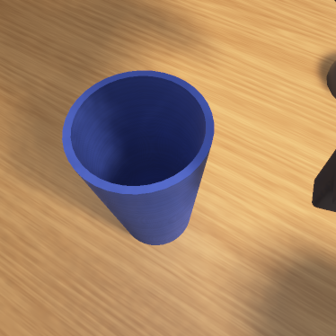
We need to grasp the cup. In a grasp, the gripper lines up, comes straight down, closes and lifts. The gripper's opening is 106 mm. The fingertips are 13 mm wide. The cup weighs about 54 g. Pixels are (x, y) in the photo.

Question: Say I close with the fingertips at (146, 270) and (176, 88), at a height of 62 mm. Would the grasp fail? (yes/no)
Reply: no
